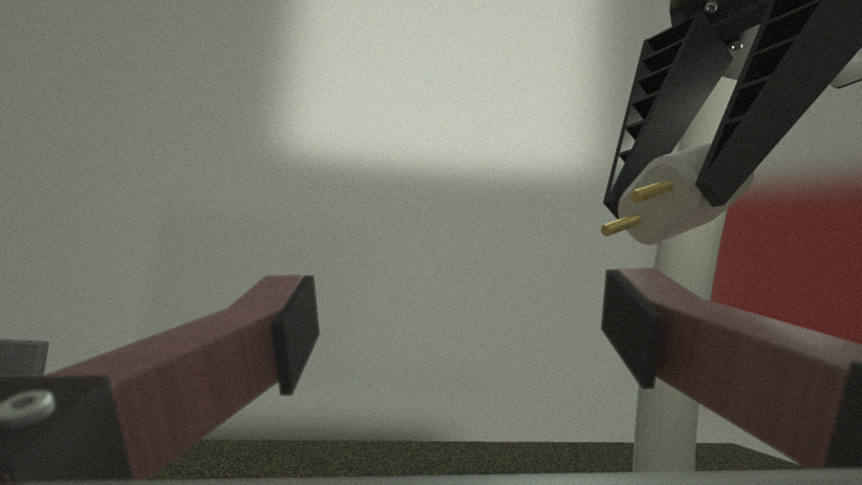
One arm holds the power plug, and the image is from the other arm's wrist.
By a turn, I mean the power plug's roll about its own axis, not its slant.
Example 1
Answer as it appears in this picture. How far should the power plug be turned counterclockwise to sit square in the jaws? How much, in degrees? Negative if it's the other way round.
-31
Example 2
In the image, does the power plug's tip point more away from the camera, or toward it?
toward
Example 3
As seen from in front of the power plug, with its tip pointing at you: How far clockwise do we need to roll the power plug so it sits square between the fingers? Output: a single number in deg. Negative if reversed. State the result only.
31
